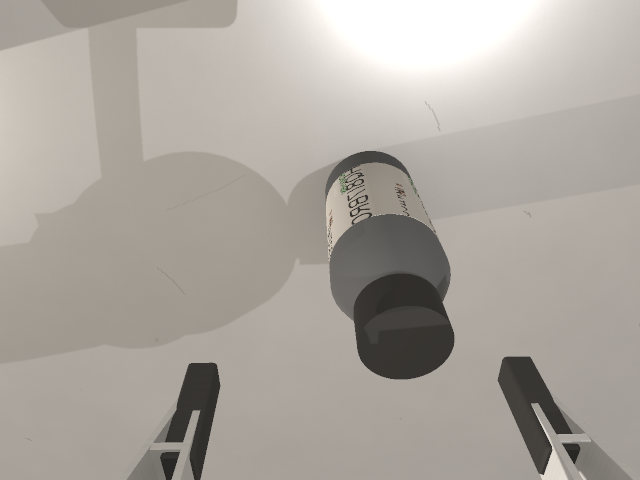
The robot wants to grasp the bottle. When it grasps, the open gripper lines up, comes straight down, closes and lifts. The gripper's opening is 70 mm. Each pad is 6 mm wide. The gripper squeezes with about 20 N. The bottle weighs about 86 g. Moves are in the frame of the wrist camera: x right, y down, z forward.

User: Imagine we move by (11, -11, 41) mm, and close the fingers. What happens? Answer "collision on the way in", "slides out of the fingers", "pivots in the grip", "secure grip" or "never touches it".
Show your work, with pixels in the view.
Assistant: Open fingertips: (278, 308) and (488, 304)
Their height above the table: 82 mm
Way in: clear.
The fingers overlap it by 23 mm from their tips.
Width at the pads: 32 mm
Once gripped, the pads press on it about 25° from head-on.
Weight: about 86 g
Center of mass: (380, 241), 4 mm horizontally from the middle of where it's gripped
The pads can hold that.
Answer: secure grip

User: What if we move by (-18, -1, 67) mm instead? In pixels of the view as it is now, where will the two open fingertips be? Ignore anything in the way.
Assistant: (208, 324) and (388, 320)

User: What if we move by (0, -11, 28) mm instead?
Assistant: (237, 312) and (466, 308)

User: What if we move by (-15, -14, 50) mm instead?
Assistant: (205, 295) and (403, 291)

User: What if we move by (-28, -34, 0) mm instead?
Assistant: (106, 238) and (386, 233)

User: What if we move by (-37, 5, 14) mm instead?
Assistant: (97, 378) and (348, 372)

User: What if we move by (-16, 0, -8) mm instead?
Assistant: (144, 383) and (444, 377)

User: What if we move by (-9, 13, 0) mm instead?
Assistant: (181, 425) and (462, 419)

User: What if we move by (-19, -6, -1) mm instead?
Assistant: (142, 352) and (424, 346)
